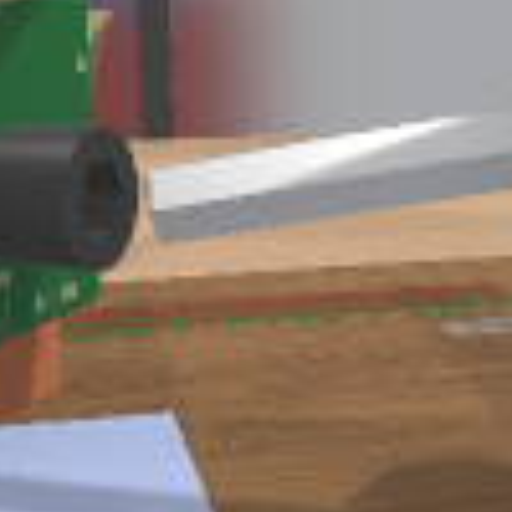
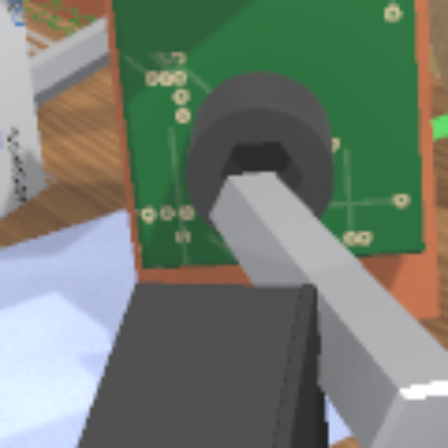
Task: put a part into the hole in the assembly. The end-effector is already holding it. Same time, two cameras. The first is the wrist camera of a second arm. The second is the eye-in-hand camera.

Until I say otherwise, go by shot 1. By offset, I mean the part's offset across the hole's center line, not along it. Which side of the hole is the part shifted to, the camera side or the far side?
The camera side, 0.7 mm.
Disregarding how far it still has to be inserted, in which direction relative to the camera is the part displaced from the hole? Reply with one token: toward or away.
toward
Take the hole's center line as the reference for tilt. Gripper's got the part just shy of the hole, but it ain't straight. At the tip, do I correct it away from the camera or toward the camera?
Away
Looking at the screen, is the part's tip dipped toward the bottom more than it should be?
Yes
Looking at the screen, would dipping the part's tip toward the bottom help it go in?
No
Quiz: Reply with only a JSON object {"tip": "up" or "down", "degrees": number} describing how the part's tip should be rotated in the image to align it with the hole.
{"tip": "up", "degrees": 12}
